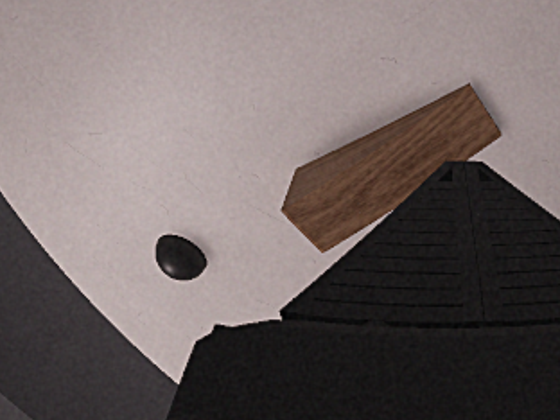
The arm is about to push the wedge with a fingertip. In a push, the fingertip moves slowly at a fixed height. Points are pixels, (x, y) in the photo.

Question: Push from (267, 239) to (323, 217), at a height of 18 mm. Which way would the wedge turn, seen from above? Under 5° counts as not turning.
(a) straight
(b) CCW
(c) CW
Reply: a
